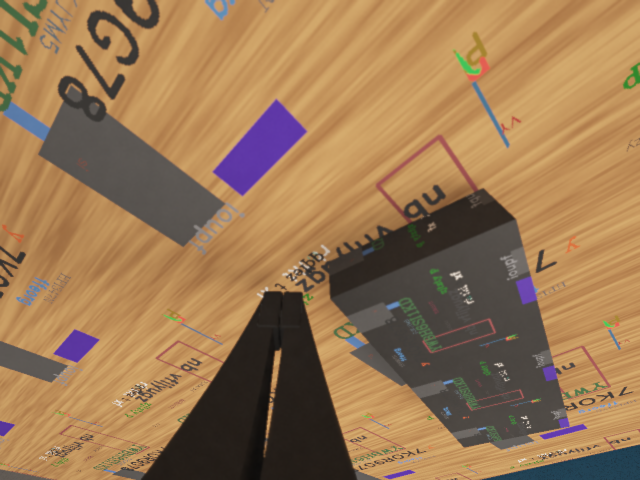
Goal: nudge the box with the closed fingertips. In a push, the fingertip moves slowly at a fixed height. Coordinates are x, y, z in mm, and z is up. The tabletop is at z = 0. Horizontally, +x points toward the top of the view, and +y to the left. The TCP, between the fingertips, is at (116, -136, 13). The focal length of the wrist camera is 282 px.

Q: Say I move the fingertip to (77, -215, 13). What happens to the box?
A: It slides, and turns clockwise by about 15° (seen from above).
